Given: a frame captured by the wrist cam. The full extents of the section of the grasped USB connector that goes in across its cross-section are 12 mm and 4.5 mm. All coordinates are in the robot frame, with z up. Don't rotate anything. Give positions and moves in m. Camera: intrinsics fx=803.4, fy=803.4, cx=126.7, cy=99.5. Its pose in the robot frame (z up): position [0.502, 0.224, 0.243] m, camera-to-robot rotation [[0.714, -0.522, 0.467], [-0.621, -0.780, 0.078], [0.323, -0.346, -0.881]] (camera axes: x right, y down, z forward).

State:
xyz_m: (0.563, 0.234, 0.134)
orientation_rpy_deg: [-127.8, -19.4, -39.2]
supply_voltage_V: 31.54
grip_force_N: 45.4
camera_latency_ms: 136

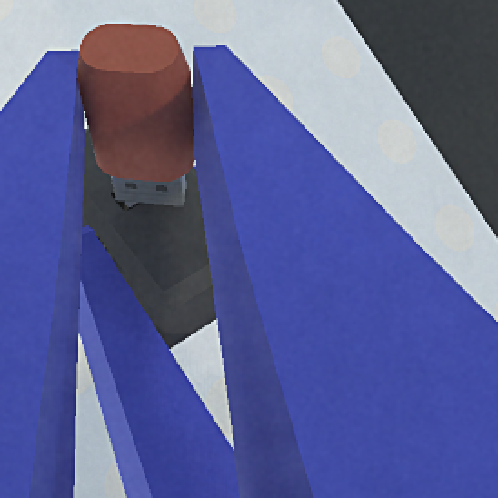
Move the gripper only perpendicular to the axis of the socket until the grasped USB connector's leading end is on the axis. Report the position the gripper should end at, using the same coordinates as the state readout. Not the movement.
(0.564, 0.236, 0.133)
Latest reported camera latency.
136 ms
